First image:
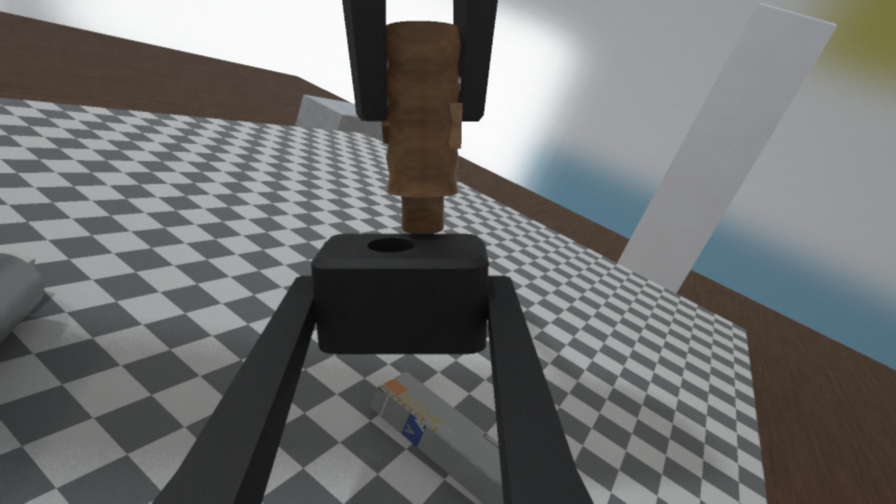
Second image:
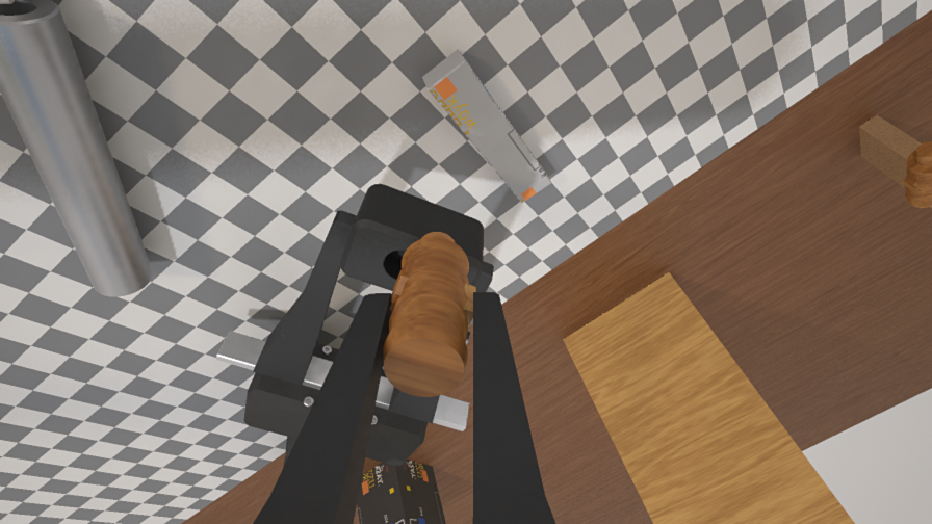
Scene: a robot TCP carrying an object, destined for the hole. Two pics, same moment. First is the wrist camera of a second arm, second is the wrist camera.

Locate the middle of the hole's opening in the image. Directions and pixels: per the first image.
[391, 244]

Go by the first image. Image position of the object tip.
[422, 229]

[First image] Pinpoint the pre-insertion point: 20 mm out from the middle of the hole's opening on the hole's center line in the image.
[388, 170]

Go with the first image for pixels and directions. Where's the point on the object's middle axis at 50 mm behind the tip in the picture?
[422, 46]

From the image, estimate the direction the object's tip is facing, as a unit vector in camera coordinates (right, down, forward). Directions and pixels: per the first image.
[-0.01, 0.97, 0.26]

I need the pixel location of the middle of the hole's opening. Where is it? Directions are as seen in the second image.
[402, 266]

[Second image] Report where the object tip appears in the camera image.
[437, 247]

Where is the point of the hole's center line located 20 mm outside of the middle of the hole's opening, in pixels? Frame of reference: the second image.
[393, 305]

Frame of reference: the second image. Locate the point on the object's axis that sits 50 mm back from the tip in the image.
[425, 354]

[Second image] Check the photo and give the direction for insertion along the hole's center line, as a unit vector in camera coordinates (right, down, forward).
[0.05, -0.59, 0.80]

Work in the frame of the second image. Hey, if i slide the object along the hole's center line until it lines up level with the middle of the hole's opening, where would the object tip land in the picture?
[437, 246]

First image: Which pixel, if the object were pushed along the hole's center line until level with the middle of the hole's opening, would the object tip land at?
[422, 231]

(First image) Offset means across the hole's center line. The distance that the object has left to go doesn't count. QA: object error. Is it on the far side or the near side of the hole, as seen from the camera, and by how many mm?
Far side, 11.5 mm

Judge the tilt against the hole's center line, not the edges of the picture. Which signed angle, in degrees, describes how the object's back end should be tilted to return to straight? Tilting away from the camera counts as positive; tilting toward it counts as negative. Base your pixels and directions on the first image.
-4°

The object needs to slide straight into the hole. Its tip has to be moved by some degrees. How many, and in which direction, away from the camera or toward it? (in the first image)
4 degrees, away from the camera.

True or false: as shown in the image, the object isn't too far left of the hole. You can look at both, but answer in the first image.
True

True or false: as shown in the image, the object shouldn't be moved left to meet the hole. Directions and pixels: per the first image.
False
